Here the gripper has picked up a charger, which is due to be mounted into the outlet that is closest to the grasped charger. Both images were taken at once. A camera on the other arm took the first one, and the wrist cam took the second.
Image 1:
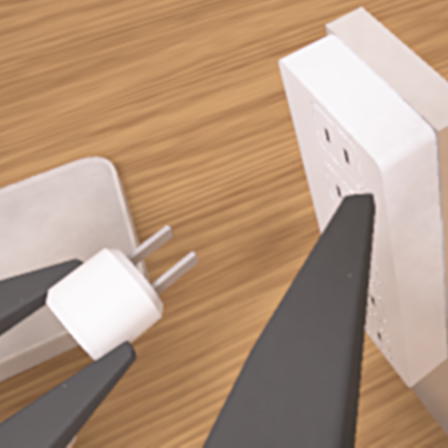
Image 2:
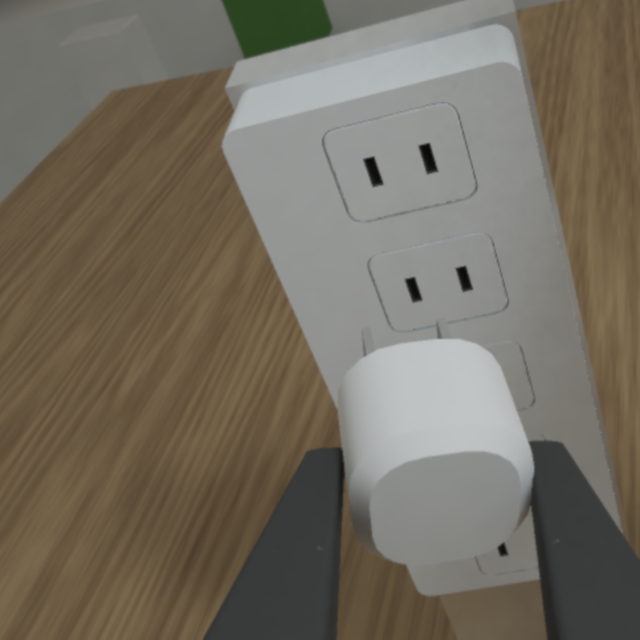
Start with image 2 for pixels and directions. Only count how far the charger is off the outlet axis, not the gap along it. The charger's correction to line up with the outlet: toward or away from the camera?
Toward

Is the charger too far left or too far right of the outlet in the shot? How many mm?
Right, 2.1 mm

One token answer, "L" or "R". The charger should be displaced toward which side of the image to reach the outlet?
L

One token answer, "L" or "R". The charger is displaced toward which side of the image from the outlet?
R

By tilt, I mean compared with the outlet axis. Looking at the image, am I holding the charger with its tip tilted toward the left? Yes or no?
Yes

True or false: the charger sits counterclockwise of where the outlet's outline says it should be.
False.

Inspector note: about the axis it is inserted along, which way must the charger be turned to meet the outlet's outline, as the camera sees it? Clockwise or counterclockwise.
counterclockwise
